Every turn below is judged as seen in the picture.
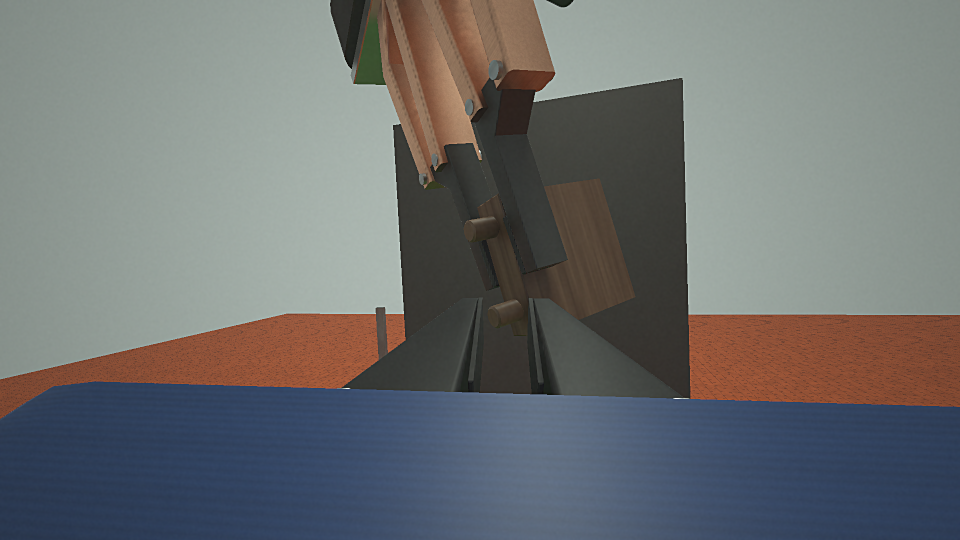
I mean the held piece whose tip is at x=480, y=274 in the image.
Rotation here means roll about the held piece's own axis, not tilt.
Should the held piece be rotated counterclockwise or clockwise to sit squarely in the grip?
counterclockwise
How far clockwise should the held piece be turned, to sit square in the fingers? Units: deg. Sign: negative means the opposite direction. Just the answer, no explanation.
-5
